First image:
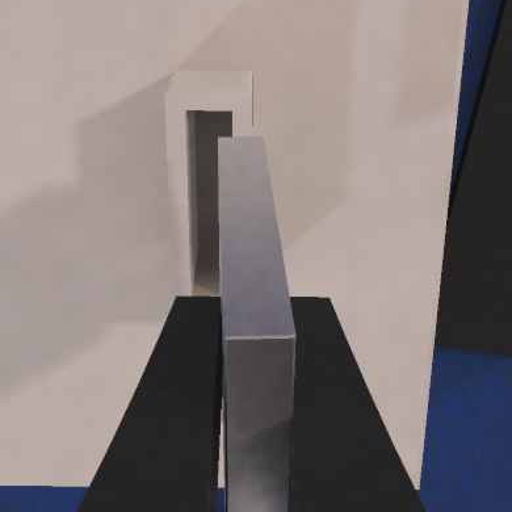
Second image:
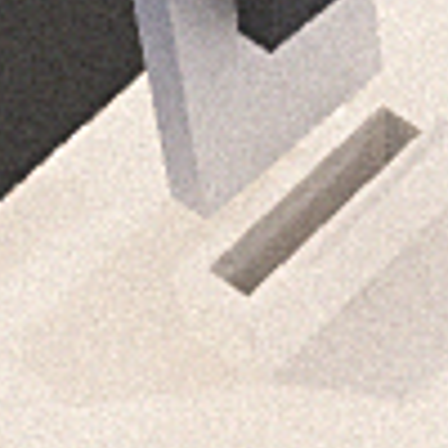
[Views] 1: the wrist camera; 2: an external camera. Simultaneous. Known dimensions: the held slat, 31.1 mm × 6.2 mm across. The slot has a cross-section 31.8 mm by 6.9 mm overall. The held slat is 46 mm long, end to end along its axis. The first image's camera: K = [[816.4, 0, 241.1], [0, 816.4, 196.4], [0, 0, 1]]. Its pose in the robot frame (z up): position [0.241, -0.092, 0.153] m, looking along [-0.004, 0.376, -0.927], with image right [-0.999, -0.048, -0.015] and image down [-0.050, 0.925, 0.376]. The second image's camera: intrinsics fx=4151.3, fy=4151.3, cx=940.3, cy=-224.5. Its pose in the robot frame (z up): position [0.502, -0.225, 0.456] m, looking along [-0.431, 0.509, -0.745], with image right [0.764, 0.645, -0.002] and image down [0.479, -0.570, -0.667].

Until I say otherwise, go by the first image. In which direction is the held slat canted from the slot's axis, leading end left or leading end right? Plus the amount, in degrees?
3° left

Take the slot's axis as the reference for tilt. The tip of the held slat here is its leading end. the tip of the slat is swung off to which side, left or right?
left

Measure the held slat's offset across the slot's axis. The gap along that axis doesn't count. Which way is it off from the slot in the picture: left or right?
Right

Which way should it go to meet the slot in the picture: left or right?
Left

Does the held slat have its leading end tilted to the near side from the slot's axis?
Yes

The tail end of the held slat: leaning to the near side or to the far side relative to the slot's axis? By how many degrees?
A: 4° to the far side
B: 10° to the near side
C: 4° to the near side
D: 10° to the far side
A
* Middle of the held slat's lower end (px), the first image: (240,236)
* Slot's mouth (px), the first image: (210,209)
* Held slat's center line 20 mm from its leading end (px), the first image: (246,315)
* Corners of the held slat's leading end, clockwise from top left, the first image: (217,136), (263,135), (260,325), (220,325)
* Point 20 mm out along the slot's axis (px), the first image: (203,268)
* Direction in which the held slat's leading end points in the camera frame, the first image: [-0.04, -0.44, 0.90]
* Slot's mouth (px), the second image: (316,199)
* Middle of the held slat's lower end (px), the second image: (279,133)
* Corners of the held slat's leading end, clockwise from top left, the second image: (170,197), (347,48), (384,70), (207,221)
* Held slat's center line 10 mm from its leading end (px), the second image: (270,77)
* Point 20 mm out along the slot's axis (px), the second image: (297,101)
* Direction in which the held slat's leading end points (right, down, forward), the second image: [0.00, 0.73, 0.68]
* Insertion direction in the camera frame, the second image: [0.00, 0.67, 0.74]
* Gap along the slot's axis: 10 mm
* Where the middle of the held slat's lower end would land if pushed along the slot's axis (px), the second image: (288,179)
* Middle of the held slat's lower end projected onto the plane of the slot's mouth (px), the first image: (241,210)

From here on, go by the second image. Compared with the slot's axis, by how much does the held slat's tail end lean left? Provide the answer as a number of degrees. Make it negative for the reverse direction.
-1
